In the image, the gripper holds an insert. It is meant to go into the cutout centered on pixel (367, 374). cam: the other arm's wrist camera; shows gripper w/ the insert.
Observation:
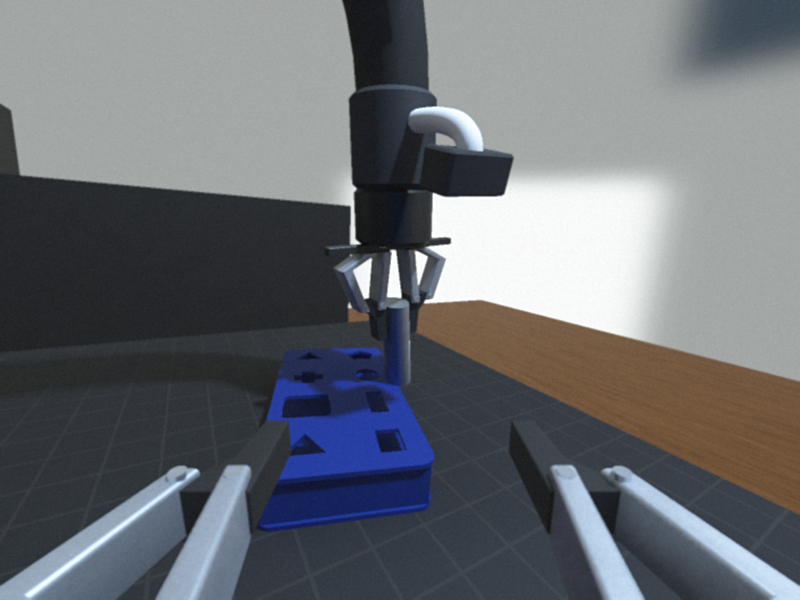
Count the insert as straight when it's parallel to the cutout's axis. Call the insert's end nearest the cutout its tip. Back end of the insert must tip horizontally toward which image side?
Right
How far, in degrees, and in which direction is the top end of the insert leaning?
5° to the left
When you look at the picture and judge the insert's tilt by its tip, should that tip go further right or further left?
The tip should go further left.
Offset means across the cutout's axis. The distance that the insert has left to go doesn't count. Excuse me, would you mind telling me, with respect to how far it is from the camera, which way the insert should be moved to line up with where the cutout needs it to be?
Farther from the camera
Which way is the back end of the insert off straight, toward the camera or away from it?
Toward the camera, by 10°.
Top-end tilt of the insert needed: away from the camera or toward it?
The top end needs tilting 10° away from the camera.
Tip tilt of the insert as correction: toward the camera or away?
As correction, the tip should be tilted 10° toward the camera.
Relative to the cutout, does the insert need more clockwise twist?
Yes.
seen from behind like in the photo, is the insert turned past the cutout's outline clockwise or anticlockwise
anticlockwise
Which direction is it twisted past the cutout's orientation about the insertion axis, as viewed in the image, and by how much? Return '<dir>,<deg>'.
counterclockwise,20
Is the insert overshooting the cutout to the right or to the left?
right
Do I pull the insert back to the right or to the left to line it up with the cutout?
left
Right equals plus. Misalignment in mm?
27.2 mm
